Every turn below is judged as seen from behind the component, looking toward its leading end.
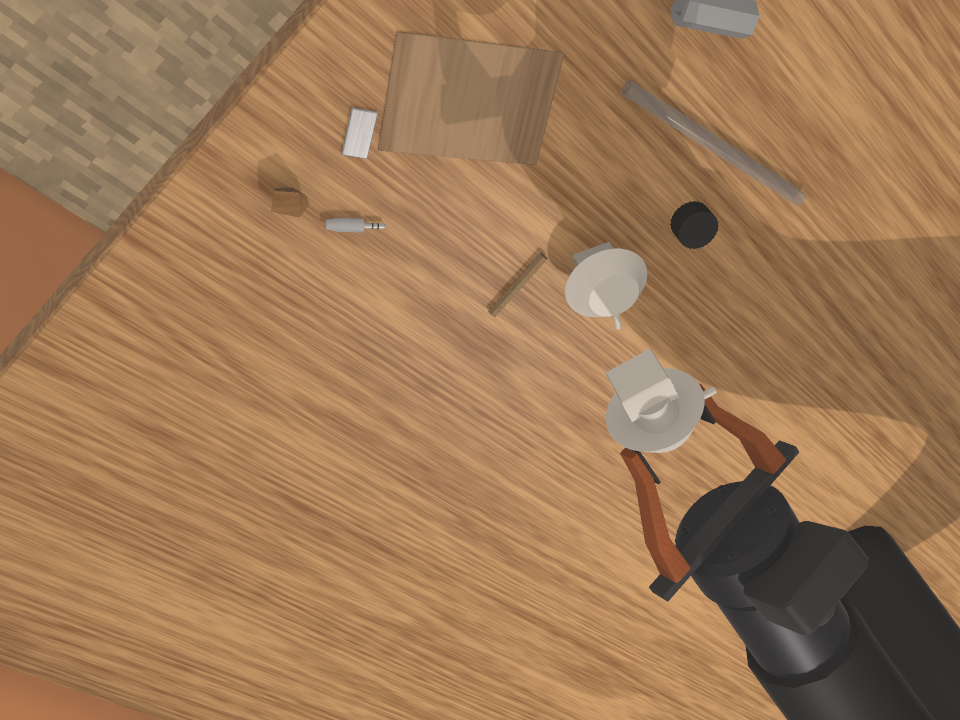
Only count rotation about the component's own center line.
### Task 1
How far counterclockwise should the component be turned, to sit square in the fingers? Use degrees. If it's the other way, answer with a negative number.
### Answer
-25
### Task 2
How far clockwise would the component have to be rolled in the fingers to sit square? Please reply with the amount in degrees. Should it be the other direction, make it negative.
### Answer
25
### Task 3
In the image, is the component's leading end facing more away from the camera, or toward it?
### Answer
toward
